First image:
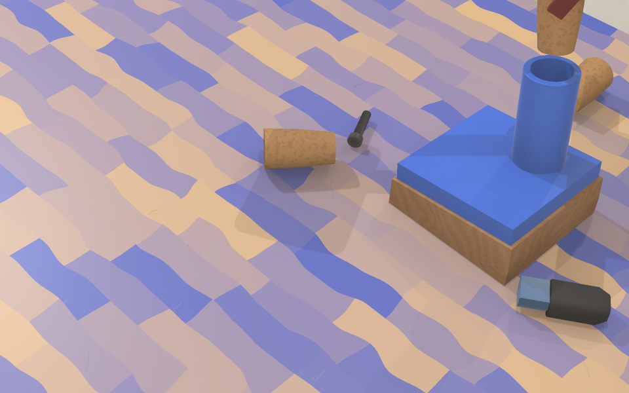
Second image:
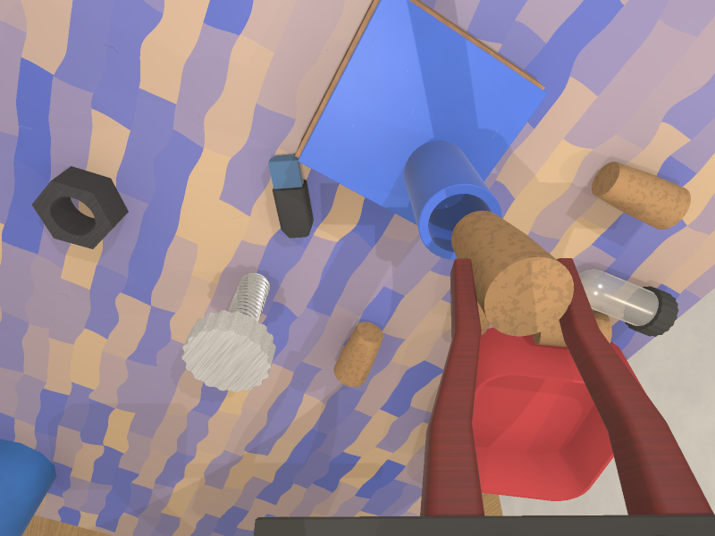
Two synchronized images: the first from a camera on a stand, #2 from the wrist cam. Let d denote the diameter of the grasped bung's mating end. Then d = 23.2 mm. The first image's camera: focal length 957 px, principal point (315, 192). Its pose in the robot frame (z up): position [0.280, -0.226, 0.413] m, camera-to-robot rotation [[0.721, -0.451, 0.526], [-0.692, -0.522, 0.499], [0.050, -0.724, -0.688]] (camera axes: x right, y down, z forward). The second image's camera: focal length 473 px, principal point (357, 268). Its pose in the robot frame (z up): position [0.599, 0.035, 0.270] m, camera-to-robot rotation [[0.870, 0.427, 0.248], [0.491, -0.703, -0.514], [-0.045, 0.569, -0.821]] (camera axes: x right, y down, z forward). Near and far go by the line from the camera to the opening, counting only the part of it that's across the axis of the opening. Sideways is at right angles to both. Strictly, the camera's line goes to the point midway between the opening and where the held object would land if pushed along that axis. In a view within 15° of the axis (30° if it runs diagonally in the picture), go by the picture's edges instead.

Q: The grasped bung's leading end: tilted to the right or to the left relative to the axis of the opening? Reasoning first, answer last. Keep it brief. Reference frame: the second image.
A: Leading end at (478, 236)
30 mm back along its center line: (511, 276)
If it were straight, that would be at (501, 281)
The difference has a component of 10.9 px to the right
At about 3.55 px/mm, that's 10.9 / 3.55 = 3.1 mm
Its tail end leans asin(3.1 / 30) = 6° that way, so its leading end points to the left
Final answer: left
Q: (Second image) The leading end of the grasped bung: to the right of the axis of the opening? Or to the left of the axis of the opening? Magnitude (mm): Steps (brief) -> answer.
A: Leading end at (478, 236), opening at (460, 223)
Gap along the axis ≈ 10.9 mm
Pushed straight in, it lands at (471, 223)
Its miss has a component of 10.4 px to the right
Scale that way ≈ 2.8 px/mm
Offset = 10.4 / 2.8 = 3.7 mm
Final answer: right, 3.7 mm
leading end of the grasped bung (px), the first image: (555, 47)
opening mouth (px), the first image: (552, 69)
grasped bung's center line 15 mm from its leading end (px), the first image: (558, 21)
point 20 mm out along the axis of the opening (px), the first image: (557, 36)
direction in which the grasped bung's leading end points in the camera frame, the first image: [0.04, 0.83, 0.55]
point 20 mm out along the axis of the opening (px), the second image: (471, 248)
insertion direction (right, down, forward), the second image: [0.00, -0.49, 0.87]
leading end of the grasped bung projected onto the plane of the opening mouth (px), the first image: (552, 65)
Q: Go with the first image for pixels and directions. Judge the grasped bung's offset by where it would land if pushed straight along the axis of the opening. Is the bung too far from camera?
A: Yes
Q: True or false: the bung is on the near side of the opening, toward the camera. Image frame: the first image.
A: False
